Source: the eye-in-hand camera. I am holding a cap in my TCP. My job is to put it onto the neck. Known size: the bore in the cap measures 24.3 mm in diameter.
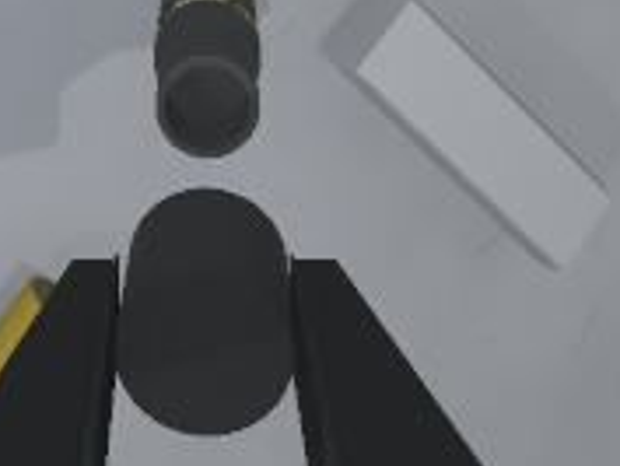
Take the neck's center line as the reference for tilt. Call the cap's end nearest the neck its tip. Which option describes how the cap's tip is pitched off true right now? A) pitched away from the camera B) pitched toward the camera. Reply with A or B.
B
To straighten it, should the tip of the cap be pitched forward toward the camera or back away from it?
The tip should be pitched back away from the camera.
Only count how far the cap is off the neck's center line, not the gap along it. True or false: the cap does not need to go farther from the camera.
True
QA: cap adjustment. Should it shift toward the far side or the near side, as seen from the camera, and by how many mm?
Near side, 8.5 mm
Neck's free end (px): (207, 108)
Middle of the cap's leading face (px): (207, 260)
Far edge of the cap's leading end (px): (208, 333)
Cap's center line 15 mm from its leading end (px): (204, 329)
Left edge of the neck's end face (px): (157, 107)
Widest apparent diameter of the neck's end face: 101 px
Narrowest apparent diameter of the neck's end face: 98 px
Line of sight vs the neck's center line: 26 degrees
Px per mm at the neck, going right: 4.7
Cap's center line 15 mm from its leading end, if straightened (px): (208, 323)
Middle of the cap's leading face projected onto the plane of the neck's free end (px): (207, 146)
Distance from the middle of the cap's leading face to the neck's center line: 8.5 mm
